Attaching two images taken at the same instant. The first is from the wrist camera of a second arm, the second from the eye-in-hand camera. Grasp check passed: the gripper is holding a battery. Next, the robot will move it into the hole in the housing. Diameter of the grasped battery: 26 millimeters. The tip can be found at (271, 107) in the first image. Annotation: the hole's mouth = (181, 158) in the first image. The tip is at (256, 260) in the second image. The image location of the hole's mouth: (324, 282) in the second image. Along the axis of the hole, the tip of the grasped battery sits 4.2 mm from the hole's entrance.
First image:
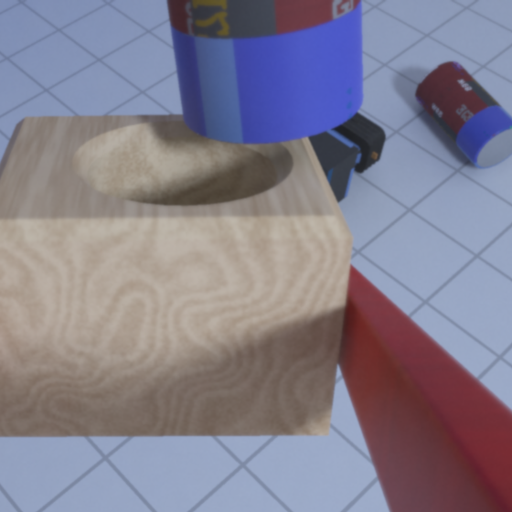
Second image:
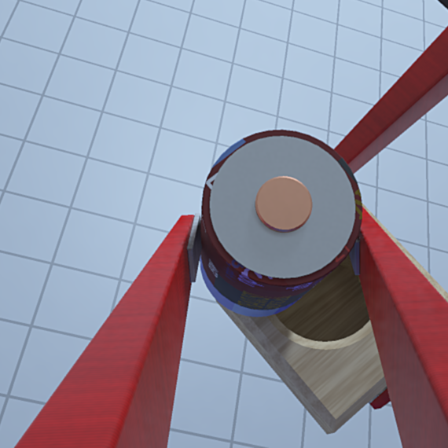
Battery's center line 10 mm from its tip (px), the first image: (266, 40)
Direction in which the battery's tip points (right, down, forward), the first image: [0.16, 0.83, 0.53]
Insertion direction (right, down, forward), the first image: [0.02, 0.87, 0.49]
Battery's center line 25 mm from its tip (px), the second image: (267, 237)
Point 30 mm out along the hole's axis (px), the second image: (332, 248)
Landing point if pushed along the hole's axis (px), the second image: (257, 264)
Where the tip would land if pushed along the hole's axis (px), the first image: (269, 134)

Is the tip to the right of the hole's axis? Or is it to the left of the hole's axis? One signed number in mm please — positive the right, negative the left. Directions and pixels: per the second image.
-15

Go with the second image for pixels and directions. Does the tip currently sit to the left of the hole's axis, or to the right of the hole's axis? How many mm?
15 mm left

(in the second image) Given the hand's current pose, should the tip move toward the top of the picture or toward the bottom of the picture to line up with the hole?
Down

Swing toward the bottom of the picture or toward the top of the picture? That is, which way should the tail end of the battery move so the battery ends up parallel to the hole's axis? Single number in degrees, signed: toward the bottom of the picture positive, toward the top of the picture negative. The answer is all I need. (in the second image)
-4

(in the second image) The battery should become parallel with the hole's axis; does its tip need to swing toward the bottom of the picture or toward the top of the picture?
Down

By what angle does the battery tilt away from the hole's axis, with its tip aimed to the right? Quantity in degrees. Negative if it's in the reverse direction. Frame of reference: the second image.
-7

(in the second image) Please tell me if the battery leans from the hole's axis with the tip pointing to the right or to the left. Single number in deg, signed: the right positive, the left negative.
-7
